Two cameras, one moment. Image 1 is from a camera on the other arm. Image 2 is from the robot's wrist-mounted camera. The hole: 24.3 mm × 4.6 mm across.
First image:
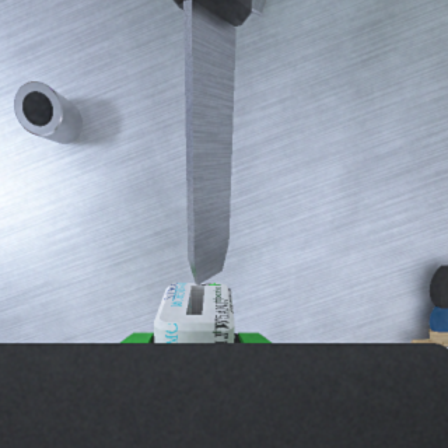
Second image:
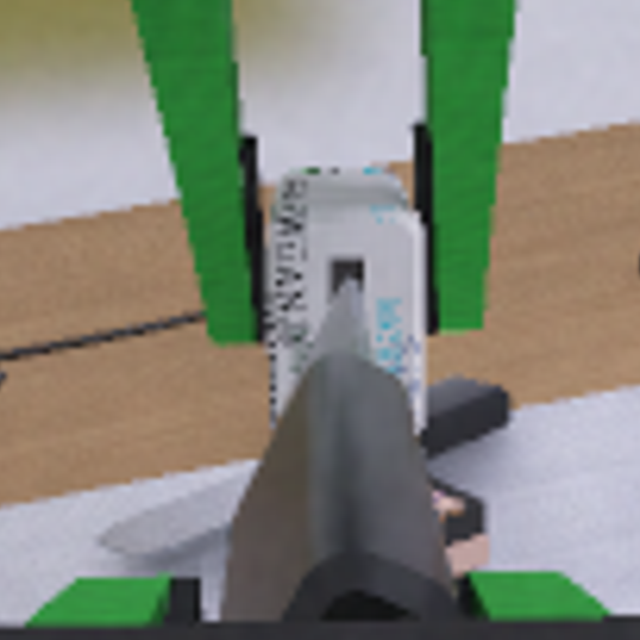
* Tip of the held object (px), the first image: [209, 277]
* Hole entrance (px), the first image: [196, 298]
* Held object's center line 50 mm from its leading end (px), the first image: [211, 75]
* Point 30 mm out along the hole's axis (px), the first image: [195, 197]
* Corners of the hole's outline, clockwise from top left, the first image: [191, 285], [204, 285], [202, 315], [185, 314]
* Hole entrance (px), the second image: [346, 342]
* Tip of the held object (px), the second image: [317, 338]
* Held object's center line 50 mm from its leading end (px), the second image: [319, 431]
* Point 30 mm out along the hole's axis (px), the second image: [351, 391]
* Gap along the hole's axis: 8 mm
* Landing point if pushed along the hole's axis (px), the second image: [317, 327]
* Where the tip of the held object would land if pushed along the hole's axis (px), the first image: [209, 301]
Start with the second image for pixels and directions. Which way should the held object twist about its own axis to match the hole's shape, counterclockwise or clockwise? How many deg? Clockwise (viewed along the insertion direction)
Counterclockwise, 26.9°
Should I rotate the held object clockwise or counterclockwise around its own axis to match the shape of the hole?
Counterclockwise
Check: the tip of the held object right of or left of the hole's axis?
Left
